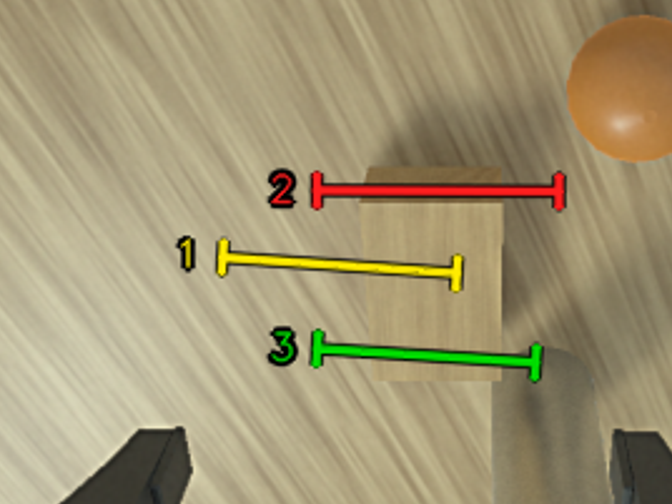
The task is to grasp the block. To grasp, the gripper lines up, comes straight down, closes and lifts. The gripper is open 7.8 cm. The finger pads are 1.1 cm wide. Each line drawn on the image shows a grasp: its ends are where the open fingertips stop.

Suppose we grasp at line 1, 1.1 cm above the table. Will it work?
No.
